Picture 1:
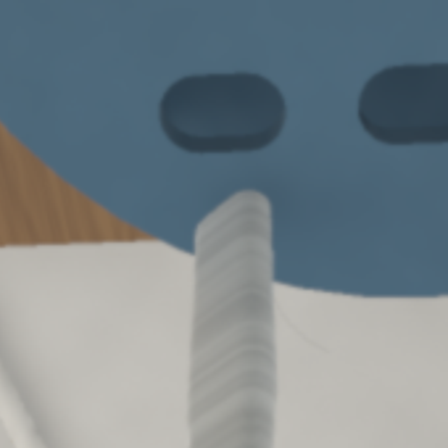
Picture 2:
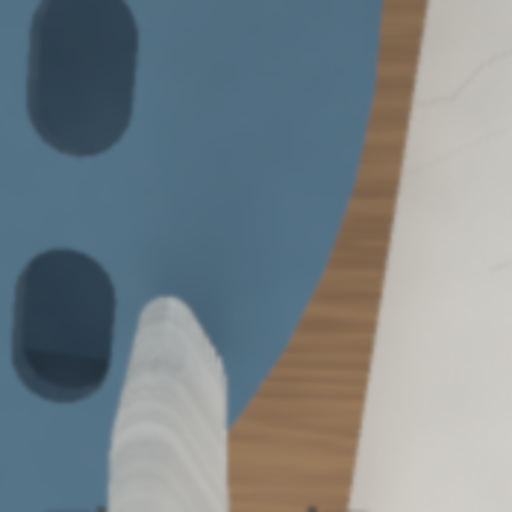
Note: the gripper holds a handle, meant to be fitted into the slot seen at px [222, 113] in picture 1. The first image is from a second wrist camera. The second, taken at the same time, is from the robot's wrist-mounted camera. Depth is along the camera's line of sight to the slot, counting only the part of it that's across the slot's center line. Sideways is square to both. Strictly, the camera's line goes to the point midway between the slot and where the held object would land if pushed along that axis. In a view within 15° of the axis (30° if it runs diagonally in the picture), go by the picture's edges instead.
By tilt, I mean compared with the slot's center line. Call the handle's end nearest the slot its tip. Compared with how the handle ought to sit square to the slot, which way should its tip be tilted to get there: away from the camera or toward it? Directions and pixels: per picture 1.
Away from the camera
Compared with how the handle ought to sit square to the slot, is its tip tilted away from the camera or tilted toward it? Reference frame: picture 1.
Toward it
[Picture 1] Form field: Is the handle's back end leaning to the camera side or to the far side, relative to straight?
The back end leans 3° to the far side.
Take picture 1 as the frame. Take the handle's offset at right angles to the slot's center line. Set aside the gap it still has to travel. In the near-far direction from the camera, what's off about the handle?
It's too far from the camera.
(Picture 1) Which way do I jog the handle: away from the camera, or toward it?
toward
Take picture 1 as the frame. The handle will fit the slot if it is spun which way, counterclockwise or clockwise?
clockwise
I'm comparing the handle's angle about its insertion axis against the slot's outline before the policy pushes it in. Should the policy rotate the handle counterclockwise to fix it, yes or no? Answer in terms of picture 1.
No.
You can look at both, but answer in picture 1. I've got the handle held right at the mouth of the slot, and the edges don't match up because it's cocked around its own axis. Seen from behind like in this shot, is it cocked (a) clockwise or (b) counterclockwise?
b
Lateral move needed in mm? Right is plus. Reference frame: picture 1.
-3 mm
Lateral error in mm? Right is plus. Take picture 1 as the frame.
3 mm
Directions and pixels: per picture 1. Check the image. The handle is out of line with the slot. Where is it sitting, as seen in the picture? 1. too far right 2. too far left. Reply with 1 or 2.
1
